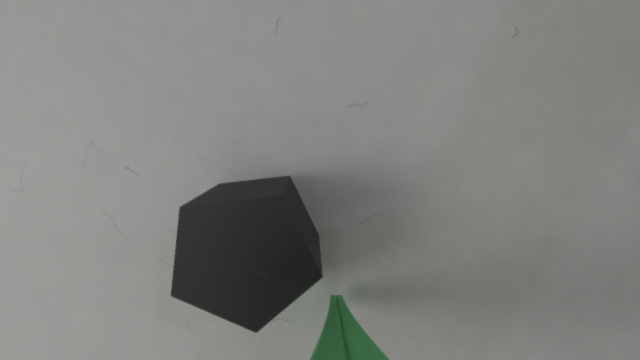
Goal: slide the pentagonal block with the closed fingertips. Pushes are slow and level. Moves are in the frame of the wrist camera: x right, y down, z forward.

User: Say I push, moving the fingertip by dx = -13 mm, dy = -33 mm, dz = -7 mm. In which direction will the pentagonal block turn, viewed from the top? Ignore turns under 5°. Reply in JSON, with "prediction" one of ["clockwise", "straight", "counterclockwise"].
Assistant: {"prediction": "counterclockwise"}

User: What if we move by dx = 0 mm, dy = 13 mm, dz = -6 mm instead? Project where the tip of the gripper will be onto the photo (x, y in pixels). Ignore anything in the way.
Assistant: [336, 341]

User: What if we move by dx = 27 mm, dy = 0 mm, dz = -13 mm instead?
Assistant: [409, 320]
